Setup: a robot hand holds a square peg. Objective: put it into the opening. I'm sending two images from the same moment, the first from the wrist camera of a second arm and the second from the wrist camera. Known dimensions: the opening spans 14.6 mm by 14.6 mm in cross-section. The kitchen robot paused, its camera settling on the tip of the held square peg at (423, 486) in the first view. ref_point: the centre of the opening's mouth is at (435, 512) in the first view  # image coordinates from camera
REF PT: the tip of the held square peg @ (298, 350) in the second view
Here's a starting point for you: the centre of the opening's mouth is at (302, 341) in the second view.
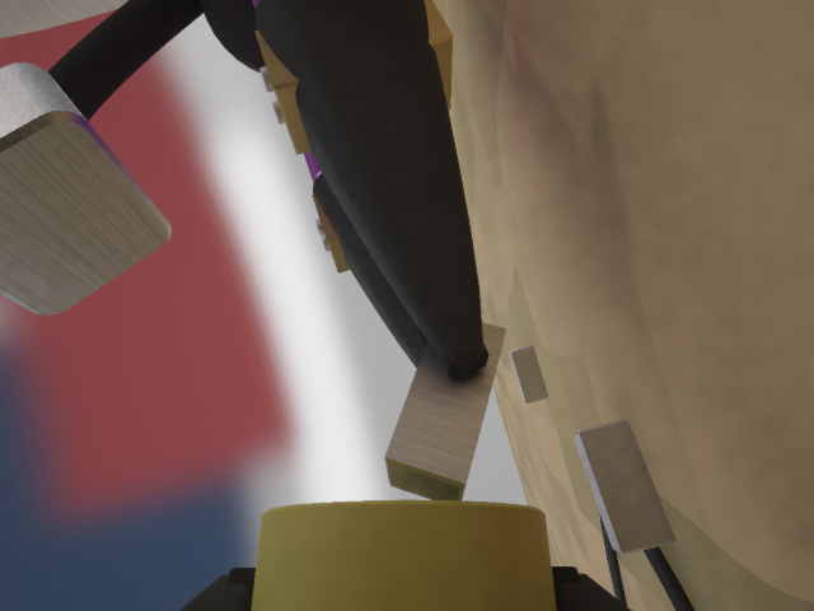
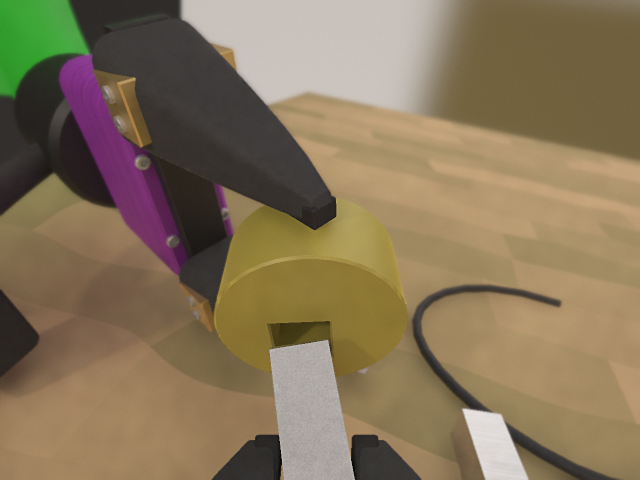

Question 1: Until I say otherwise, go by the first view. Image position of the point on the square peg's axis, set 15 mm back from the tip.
(447, 408)

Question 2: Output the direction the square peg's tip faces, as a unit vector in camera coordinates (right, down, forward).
[-0.32, 0.78, -0.54]

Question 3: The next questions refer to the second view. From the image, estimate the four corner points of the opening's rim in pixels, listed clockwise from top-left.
(269, 324), (329, 322), (331, 357), (277, 359)

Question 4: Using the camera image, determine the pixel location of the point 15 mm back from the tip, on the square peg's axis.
(308, 416)

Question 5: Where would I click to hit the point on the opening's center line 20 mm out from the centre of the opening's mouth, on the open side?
(299, 419)

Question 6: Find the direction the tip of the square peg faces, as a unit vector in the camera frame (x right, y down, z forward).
[-0.17, -0.85, 0.50]

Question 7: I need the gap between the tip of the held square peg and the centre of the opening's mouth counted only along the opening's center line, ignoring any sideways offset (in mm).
4.0 mm

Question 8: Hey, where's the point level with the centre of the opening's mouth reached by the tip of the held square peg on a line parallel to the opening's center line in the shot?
(299, 336)

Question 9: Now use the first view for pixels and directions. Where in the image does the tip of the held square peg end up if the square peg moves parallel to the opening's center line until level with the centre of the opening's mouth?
(423, 512)

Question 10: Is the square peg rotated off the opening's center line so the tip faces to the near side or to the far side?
near side

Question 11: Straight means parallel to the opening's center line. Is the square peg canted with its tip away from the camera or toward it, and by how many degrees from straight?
Tip toward the camera, 10°

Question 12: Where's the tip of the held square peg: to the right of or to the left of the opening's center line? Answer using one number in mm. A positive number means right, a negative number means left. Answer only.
-2.0

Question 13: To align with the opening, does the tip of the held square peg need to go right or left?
right

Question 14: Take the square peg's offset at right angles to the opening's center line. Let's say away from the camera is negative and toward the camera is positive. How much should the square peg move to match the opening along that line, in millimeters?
-0.6 mm

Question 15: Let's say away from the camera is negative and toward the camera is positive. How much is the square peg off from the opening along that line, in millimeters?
+0.6 mm

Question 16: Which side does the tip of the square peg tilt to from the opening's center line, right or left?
left

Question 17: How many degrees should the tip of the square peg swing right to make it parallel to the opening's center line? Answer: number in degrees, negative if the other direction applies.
19

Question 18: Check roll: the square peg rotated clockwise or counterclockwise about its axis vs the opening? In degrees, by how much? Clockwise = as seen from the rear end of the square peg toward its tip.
clockwise, 3 degrees

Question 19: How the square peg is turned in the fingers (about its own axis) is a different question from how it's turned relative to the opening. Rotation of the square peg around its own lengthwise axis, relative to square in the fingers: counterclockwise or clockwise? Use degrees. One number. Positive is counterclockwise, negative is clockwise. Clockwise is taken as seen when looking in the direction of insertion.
-2

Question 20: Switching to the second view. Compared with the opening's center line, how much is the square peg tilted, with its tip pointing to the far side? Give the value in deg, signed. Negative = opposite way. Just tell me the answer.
-18

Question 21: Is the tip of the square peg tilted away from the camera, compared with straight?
No
